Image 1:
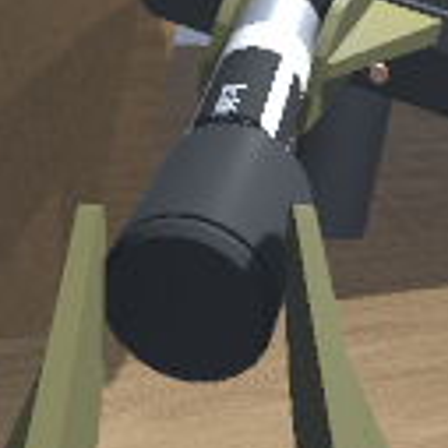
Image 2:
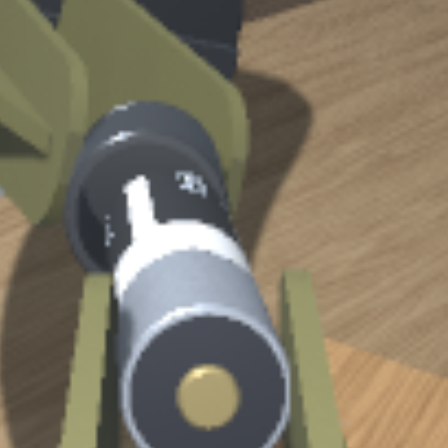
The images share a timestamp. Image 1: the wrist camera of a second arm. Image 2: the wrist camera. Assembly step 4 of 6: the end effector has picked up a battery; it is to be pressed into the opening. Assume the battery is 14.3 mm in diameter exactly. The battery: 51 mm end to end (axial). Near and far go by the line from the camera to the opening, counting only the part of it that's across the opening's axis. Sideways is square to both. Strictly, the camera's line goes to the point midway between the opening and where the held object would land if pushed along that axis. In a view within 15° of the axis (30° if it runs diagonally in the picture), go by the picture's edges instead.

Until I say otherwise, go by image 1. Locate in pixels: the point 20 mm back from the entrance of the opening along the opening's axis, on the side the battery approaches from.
(266, 122)
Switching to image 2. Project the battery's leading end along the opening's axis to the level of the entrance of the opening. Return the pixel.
(167, 216)
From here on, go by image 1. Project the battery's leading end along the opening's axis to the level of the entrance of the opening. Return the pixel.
(216, 187)
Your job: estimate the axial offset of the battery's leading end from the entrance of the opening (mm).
7.2
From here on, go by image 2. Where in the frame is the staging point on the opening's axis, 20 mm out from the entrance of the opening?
(146, 256)
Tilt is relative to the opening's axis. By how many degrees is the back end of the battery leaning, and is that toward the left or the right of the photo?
3°, toward the right.
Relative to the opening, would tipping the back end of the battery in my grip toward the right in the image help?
No
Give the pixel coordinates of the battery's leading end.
(167, 230)
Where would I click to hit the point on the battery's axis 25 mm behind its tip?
(184, 298)
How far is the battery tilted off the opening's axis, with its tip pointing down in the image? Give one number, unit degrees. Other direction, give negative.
-2
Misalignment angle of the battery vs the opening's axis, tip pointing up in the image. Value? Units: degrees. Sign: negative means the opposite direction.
2
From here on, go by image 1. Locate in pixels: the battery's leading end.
(229, 161)
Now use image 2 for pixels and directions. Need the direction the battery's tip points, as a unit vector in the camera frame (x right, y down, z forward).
[-0.06, 0.00, 1.00]
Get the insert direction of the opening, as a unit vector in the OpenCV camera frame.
[-0.01, 0.03, 1.00]
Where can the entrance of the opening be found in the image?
(146, 214)
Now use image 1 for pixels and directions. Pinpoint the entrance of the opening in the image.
(235, 192)
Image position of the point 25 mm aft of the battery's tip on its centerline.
(257, 84)
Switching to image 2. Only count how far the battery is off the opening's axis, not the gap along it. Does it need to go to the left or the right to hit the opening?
left
